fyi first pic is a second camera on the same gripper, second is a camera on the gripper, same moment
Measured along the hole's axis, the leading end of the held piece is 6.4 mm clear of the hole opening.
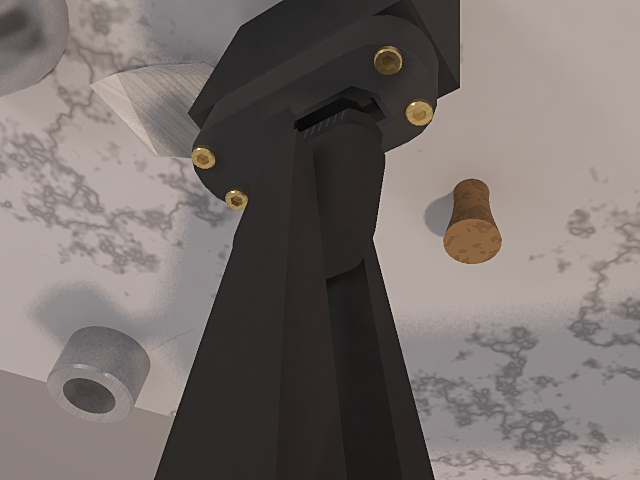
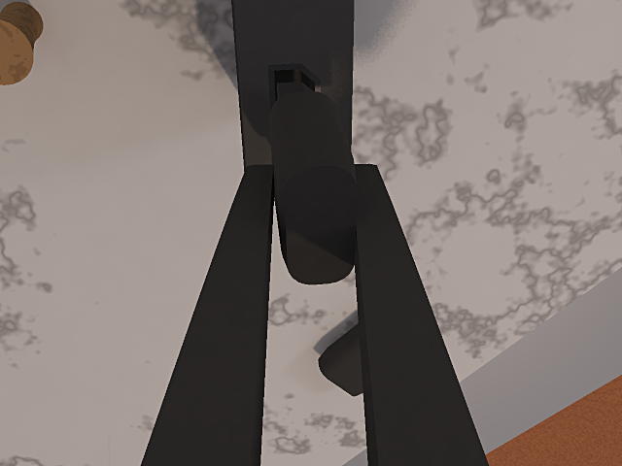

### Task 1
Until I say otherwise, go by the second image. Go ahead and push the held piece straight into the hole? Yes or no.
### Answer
Yes. It's lined up and straight, so push it straight in.
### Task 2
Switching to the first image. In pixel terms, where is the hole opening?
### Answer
(333, 122)
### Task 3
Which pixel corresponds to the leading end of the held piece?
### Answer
(329, 138)
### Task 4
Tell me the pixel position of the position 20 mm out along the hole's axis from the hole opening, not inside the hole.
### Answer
(319, 175)
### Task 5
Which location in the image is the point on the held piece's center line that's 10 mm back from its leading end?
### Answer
(322, 165)
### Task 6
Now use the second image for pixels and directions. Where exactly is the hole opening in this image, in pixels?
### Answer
(295, 115)
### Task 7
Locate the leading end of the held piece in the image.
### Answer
(298, 128)
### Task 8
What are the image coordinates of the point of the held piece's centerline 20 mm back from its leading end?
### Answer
(308, 174)
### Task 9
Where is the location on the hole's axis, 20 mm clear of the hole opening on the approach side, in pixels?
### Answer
(305, 158)
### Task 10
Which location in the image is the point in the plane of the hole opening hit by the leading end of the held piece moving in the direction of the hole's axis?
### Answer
(295, 115)
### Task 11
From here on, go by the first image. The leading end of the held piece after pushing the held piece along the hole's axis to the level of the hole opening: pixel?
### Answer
(333, 122)
